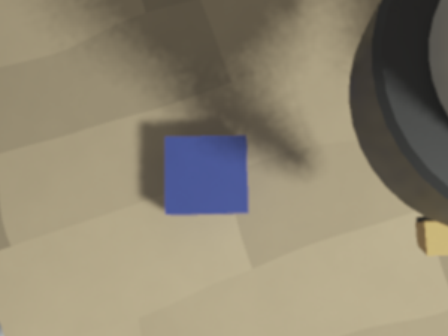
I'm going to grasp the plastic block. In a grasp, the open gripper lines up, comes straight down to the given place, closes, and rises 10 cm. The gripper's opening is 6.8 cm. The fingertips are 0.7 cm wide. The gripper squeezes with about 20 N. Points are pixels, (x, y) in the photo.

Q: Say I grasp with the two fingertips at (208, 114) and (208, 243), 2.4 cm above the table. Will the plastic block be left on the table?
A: No
